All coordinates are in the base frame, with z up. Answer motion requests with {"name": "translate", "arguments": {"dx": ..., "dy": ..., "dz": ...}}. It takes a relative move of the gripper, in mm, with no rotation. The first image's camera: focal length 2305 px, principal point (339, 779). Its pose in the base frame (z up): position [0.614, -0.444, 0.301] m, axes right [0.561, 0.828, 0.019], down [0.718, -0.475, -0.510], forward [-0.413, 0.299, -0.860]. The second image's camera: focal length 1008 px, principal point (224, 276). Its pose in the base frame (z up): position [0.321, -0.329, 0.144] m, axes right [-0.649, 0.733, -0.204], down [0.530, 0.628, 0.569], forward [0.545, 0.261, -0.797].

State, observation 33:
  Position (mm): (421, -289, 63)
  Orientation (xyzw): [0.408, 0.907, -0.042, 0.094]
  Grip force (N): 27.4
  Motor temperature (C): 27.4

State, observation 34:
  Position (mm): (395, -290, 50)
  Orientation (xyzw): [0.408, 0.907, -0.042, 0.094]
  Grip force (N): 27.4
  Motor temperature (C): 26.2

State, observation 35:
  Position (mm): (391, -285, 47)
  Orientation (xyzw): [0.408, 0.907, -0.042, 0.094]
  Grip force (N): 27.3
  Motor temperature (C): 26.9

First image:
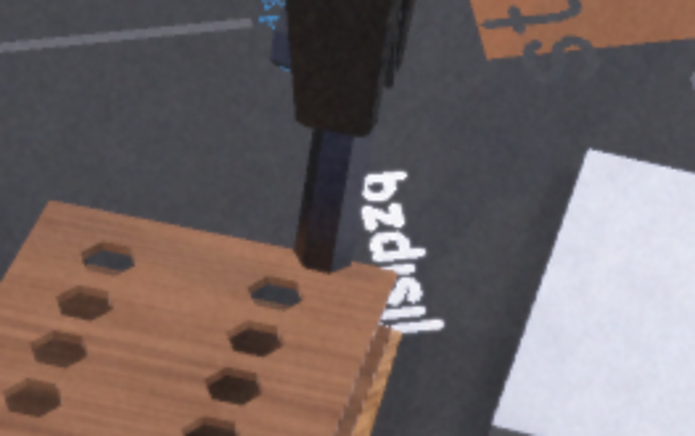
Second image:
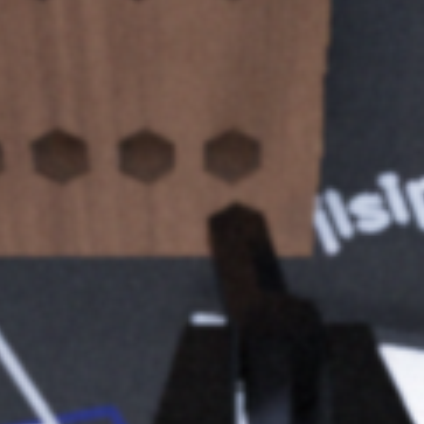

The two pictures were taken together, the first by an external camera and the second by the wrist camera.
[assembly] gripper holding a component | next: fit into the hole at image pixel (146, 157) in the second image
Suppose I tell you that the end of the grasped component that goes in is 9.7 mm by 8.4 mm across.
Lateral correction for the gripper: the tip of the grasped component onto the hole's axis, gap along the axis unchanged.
{"name": "translate", "arguments": {"dx": 3, "dy": -14, "dz": 3}}
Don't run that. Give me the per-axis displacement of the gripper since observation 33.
(-30, 4, -16)
